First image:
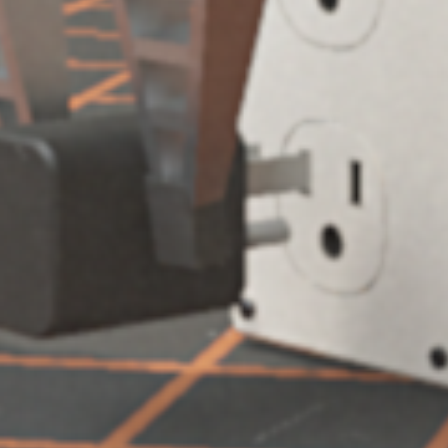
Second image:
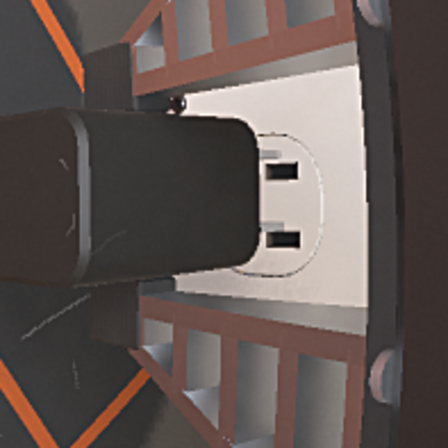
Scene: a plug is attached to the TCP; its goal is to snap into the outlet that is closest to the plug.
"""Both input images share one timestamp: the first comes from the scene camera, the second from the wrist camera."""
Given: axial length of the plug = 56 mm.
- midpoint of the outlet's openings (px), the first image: (331, 207)
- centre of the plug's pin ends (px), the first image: (284, 195)
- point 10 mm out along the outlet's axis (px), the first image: (285, 216)
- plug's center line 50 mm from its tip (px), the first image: (37, 230)
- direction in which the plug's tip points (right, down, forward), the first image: [0.69, -0.13, 0.71]
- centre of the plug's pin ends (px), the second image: (248, 191)
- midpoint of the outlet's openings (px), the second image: (261, 205)
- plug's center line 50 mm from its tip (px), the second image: (40, 198)
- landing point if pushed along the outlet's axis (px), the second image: (272, 189)
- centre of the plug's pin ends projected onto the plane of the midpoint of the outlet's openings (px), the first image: (318, 189)

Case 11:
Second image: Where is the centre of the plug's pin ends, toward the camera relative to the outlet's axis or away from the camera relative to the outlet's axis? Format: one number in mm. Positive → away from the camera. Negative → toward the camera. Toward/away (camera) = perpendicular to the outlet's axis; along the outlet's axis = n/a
-2.9

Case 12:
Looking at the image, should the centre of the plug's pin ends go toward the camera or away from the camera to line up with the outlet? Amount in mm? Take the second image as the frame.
away, 2.9 mm

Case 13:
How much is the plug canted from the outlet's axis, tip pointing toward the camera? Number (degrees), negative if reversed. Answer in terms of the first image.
0
